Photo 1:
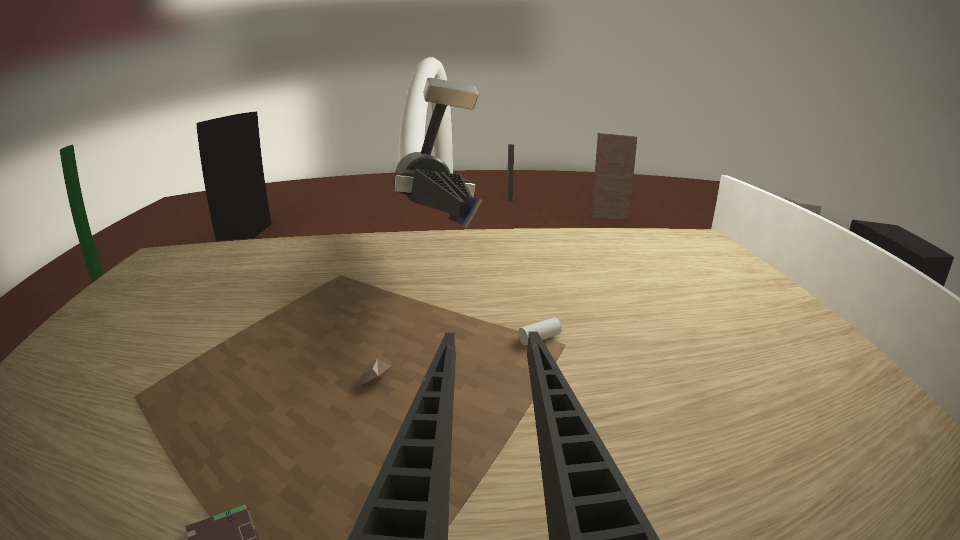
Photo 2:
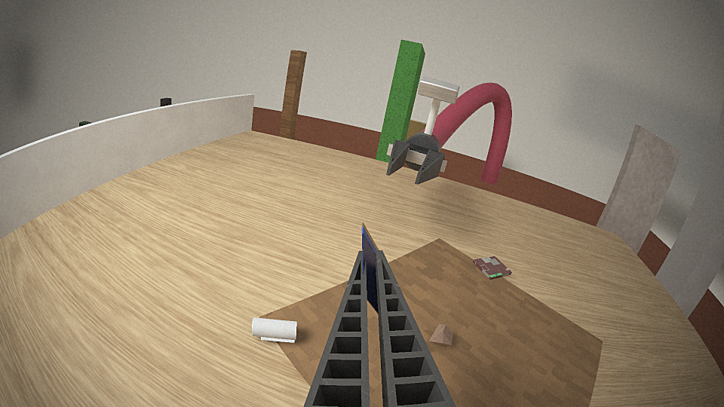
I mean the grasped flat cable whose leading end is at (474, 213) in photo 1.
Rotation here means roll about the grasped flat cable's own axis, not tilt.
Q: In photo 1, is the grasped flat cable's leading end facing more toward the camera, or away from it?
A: Toward

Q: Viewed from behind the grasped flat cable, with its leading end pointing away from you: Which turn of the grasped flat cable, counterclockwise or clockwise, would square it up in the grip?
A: Clockwise

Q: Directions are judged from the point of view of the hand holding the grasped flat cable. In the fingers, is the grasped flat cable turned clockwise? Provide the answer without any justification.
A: No
